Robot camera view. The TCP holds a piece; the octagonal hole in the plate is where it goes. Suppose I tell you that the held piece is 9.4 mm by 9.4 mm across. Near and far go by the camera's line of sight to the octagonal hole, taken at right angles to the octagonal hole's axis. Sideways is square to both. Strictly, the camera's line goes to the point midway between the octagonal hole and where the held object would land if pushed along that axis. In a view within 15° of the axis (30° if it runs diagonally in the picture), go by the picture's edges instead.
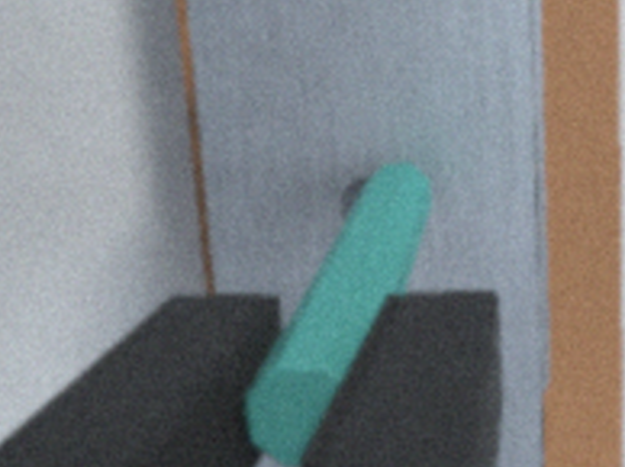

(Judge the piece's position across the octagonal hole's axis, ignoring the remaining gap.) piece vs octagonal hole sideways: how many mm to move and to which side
2 mm, left
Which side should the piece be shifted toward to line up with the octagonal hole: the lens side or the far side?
the far side
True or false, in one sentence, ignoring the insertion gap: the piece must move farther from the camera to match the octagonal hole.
True, it must move farther from the camera.
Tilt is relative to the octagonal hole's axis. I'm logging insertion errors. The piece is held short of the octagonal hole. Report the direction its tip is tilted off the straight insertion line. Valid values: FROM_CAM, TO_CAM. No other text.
FROM_CAM
